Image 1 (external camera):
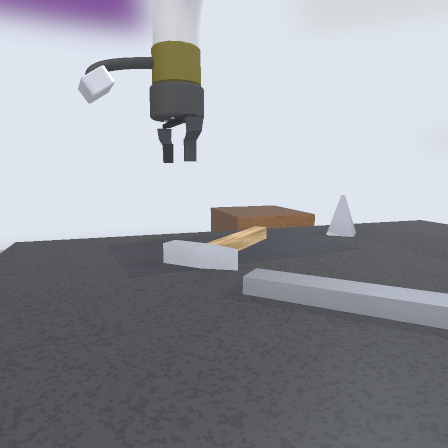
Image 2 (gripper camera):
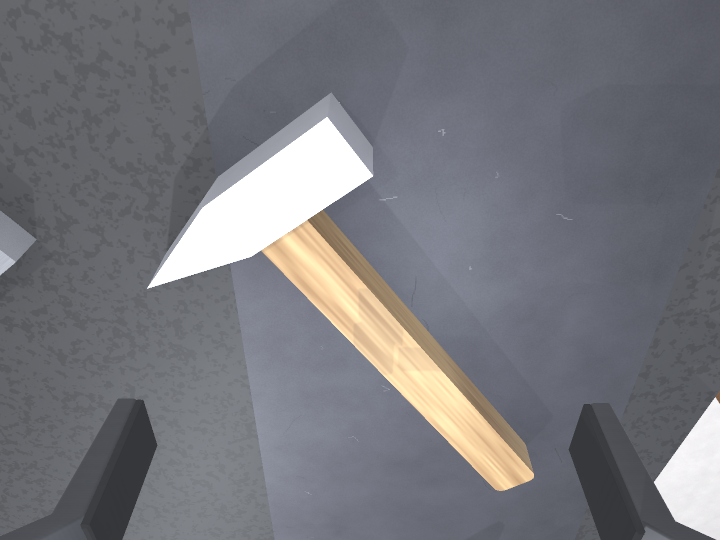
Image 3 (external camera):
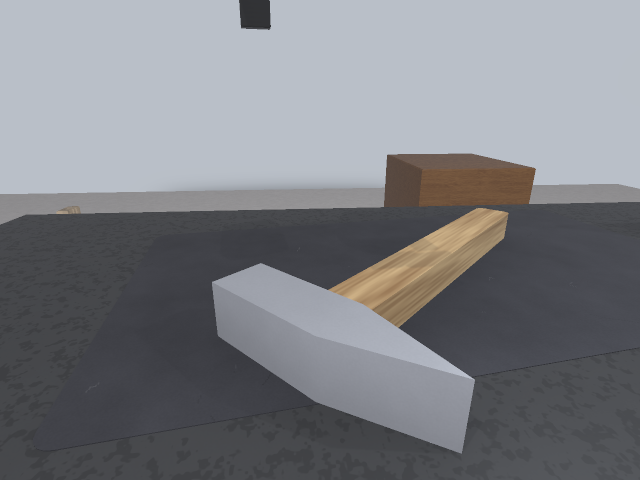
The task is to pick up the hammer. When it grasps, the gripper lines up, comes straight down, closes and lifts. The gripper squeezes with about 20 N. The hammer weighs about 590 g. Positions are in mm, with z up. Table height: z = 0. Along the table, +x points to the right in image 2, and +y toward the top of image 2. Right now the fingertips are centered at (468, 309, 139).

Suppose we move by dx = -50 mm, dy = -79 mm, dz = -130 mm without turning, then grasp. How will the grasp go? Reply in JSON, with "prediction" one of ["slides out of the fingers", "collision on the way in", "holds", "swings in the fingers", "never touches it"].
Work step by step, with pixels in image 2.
Open fingertips: (167, 318) and (355, 320)
Their height above the table: 9 mm
Way in: a finger hits the hammer at (355, 347).
Answer: {"prediction": "collision on the way in"}
